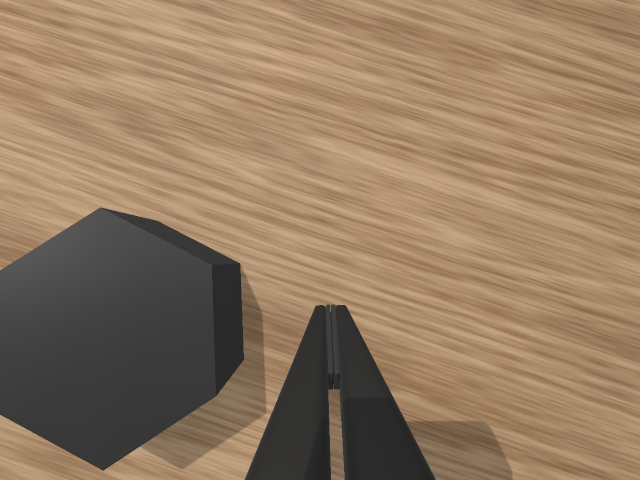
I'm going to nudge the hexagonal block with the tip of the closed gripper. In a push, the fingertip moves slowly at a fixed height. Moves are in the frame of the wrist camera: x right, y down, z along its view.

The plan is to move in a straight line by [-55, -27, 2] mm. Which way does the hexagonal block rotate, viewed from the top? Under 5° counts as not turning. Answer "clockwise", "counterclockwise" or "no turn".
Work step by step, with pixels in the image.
The push goes from [330, 312] to [187, 240].
In the image, it goes mostly left.
The center of mass is at [135, 324]. Projected to the push's height, it's at [143, 321].
The push's line passes above the center of mass.
Pushing left, above the center of mass, turns it counterclockwise.
Answer: counterclockwise

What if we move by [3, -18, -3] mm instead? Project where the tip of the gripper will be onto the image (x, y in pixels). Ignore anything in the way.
[339, 265]

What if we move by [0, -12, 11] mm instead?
[329, 278]

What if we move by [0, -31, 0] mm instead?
[330, 231]
